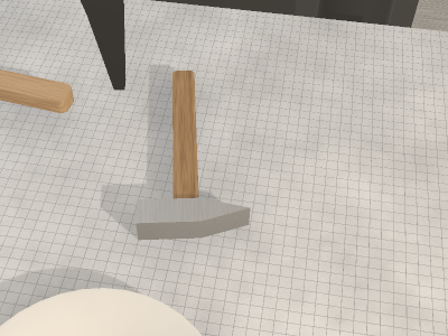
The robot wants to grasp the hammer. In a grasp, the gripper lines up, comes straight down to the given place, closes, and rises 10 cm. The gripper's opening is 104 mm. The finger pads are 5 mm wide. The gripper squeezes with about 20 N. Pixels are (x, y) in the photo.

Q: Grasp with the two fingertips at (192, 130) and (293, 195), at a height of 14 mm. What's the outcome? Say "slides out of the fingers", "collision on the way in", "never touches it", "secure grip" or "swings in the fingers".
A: collision on the way in
